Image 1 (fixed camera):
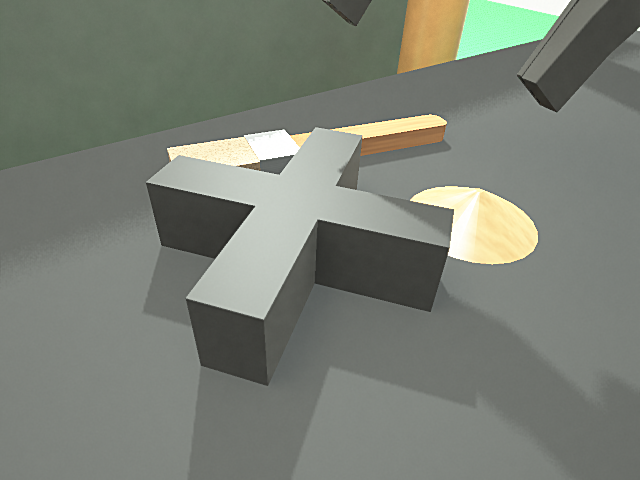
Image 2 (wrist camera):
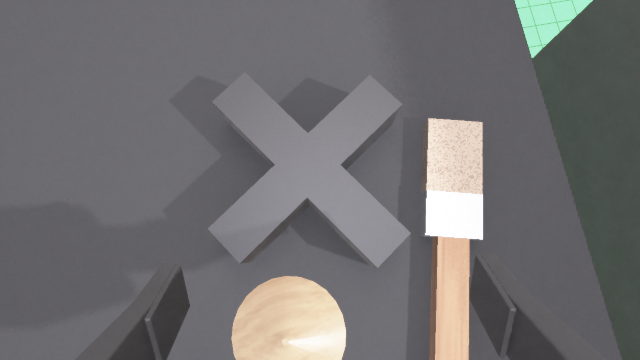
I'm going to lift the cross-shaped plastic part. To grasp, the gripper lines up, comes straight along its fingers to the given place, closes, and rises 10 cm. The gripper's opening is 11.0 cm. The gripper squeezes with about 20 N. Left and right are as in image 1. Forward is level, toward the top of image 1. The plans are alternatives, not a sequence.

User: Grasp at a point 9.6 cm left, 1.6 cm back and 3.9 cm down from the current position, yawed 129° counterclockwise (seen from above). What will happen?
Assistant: The fingers miss it, and close on air.

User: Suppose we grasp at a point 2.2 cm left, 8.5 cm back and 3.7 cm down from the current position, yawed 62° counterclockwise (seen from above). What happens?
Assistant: The fingers miss it, and close on air.

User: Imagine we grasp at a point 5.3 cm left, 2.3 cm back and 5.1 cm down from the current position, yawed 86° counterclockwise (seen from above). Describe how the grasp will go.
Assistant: It slips out of the fingers as they lift.

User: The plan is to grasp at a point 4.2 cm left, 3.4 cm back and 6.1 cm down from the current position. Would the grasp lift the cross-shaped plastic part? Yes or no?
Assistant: No

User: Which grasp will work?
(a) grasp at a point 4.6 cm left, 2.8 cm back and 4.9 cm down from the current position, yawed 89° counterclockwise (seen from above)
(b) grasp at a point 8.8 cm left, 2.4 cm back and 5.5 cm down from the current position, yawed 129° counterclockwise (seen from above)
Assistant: (b)

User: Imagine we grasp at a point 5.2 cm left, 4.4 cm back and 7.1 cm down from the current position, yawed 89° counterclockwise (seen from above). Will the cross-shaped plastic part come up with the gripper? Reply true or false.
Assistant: true
